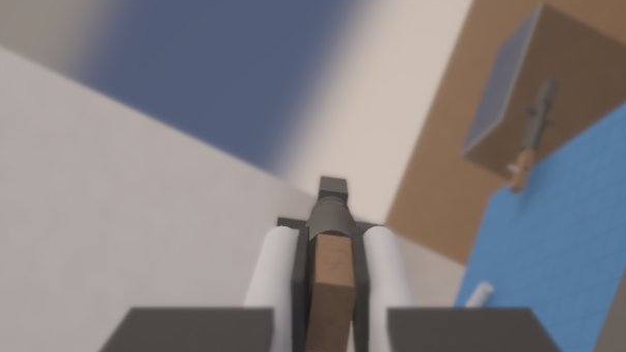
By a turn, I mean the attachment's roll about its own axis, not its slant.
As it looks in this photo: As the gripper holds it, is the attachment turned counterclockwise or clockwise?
Clockwise
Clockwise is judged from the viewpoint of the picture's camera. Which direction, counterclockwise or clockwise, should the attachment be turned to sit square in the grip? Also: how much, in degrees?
Counterclockwise, 8 degrees
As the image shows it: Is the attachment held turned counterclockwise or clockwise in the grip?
Clockwise
